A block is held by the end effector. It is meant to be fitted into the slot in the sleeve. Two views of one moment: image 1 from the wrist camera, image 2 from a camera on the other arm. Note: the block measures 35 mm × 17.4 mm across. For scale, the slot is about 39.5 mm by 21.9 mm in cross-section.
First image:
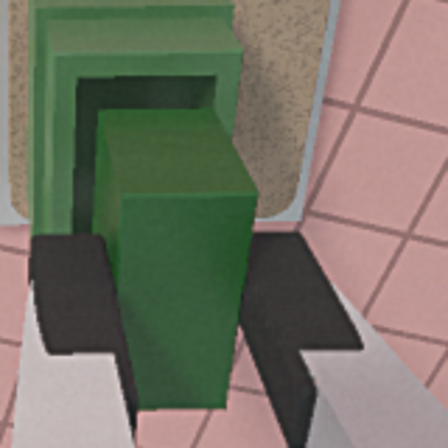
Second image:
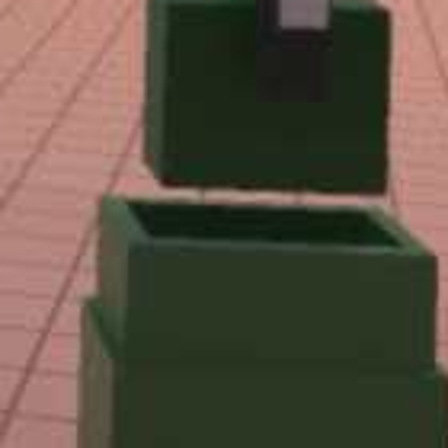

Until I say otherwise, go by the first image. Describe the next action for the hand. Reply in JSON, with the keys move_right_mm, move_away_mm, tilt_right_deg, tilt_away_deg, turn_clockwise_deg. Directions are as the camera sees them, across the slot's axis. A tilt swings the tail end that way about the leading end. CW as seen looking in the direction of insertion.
{"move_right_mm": -0.3, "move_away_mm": -0.4, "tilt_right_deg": 0, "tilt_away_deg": 0, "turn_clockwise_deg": 0}
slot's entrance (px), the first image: (138, 191)
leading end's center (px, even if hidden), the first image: (146, 211)
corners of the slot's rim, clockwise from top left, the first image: (76, 76), (217, 74), (192, 290), (69, 292)
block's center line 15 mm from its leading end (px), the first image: (161, 258)
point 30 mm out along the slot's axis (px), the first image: (166, 285)
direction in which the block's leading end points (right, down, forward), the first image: [-0.01, -0.54, 0.84]
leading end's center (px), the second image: (260, 179)
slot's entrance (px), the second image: (260, 223)
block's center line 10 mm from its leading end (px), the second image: (262, 116)
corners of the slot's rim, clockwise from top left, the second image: (124, 201), (364, 210), (405, 247), (148, 237)
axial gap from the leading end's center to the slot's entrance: 7 mm
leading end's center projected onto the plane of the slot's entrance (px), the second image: (259, 224)
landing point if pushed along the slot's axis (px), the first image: (140, 192)
